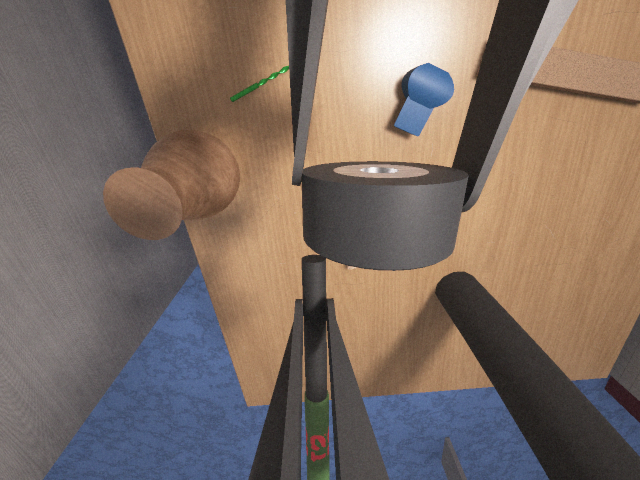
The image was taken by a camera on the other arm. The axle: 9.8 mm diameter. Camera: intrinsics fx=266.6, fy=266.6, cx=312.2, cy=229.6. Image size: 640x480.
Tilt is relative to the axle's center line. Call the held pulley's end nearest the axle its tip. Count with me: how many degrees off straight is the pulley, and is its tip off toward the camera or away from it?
7 degrees, away from the camera.
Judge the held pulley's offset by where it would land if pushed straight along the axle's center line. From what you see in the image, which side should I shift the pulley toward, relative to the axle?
The left
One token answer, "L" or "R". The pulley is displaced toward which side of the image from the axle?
R
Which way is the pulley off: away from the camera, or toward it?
toward
